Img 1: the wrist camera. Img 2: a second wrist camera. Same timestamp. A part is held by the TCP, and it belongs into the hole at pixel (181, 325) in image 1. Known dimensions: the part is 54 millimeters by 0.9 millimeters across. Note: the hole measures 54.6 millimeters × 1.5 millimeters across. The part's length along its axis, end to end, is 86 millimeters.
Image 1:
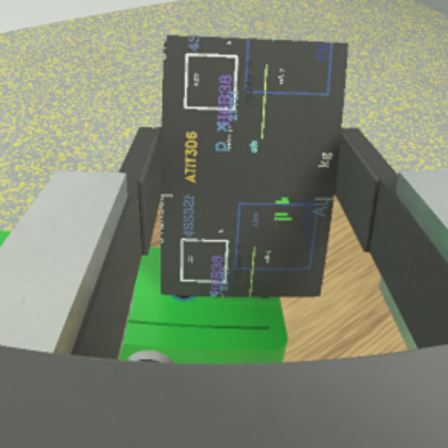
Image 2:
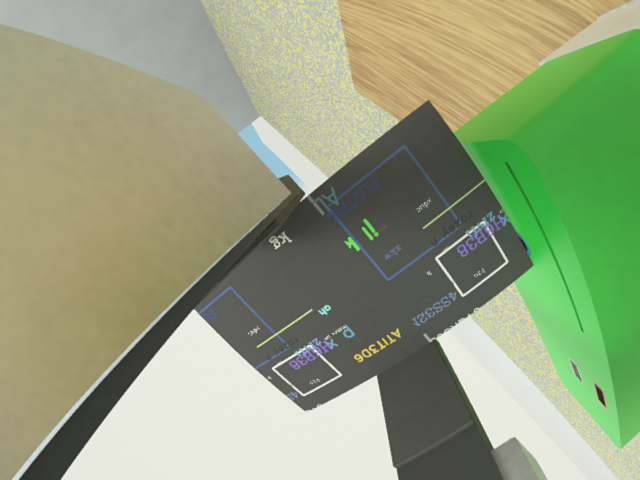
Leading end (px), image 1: [241, 297]
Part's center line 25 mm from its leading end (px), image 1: [246, 232]
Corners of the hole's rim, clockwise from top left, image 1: [97, 316], [266, 326], [266, 329], [96, 319]
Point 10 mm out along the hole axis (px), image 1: [182, 301]
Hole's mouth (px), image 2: [555, 260]
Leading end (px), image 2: [490, 188]
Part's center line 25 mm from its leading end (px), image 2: [414, 248]
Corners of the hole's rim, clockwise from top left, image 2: [506, 165], [509, 165], [583, 331], [580, 328]
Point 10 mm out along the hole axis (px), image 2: [526, 287]
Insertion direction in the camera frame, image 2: [0.78, -0.60, -0.14]
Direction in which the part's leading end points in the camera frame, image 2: [0.77, -0.60, -0.22]
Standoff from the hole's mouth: 1 mm
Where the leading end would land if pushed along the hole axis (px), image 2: [492, 186]
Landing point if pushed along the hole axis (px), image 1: [241, 298]
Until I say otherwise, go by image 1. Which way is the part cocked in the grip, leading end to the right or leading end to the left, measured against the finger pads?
Left
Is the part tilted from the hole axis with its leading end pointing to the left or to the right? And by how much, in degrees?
1° right
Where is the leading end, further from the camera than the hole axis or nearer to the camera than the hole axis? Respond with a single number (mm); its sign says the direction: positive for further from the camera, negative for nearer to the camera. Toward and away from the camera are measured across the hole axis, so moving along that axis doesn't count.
16
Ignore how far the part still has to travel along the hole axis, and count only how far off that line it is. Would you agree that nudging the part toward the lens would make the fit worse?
No
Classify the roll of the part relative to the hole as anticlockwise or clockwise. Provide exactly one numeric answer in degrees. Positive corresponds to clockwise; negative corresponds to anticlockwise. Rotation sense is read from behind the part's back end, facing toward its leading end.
1
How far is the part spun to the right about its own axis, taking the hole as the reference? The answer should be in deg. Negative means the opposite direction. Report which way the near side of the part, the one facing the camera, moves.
-1
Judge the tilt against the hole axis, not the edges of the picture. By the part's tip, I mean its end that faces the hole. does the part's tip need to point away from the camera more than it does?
yes
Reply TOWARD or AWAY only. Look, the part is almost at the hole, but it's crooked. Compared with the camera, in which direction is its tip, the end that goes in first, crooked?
TOWARD
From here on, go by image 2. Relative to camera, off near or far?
Far
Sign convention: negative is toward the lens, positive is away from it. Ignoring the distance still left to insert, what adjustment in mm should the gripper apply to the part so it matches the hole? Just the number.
-3
